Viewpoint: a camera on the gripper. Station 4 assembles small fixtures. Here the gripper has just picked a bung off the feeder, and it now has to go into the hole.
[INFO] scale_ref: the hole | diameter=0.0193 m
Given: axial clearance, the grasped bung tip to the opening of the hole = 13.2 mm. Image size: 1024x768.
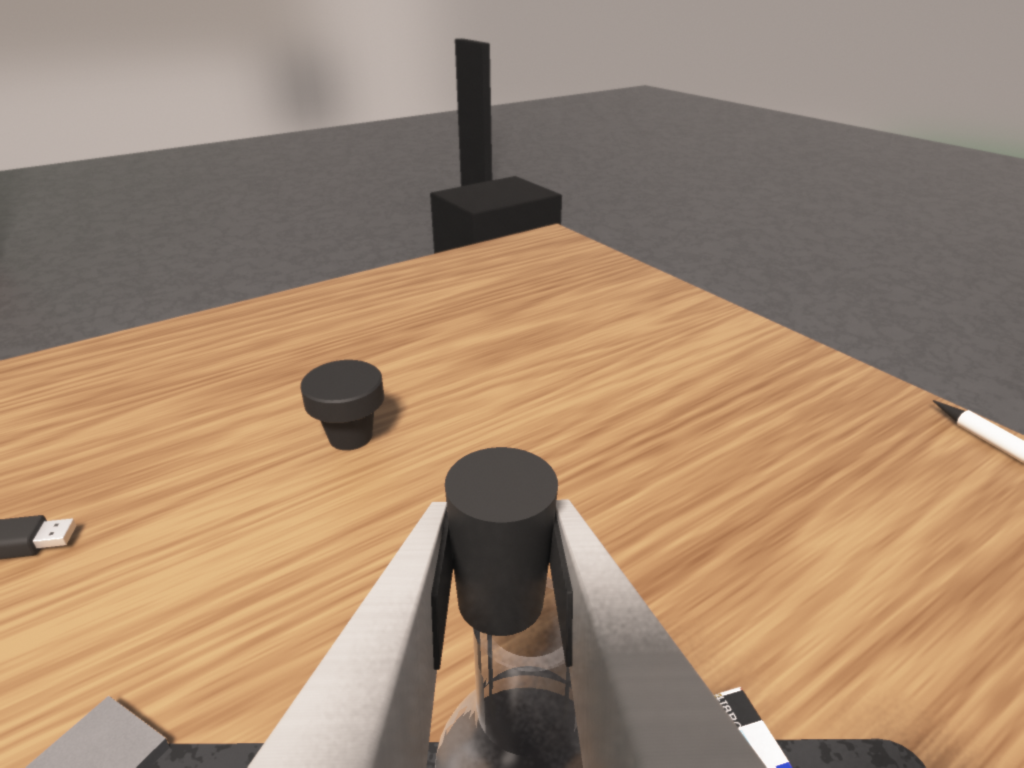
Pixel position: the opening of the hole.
[530, 618]
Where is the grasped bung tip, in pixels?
[500, 599]
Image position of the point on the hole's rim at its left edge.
[486, 618]
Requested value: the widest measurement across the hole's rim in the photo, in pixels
88 px
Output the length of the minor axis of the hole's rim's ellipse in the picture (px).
72 px
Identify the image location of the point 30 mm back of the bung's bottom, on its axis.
[501, 486]
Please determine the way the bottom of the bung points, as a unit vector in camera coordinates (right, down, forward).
[-0.01, 0.84, 0.54]
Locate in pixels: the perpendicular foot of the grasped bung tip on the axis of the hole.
[531, 577]
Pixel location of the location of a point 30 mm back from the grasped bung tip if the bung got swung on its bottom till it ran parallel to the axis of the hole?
[498, 486]
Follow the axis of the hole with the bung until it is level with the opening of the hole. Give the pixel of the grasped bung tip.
[501, 641]
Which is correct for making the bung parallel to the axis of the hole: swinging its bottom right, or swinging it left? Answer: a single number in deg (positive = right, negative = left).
1
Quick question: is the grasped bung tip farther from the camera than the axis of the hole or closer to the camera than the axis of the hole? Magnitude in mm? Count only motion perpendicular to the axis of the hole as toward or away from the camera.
Closer, 5.8 mm
